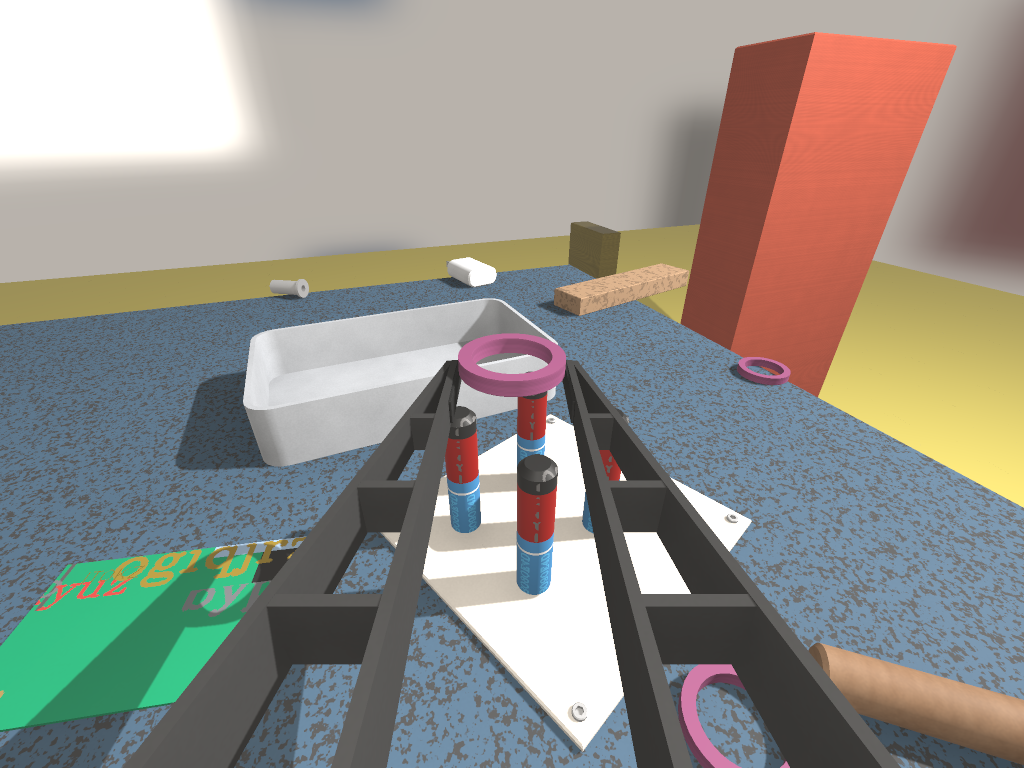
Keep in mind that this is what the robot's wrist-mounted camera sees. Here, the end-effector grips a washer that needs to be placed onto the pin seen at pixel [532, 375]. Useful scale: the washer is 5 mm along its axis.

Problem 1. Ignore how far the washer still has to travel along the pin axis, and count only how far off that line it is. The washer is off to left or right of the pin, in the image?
Left
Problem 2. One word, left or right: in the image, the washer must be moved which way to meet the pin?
right
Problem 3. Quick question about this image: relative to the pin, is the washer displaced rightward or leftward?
It's displaced leftward.
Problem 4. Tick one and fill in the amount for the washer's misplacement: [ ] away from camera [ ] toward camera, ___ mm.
Toward camera, 38.0 mm
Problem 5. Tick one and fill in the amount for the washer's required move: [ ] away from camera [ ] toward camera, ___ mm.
Away from camera, 38.0 mm
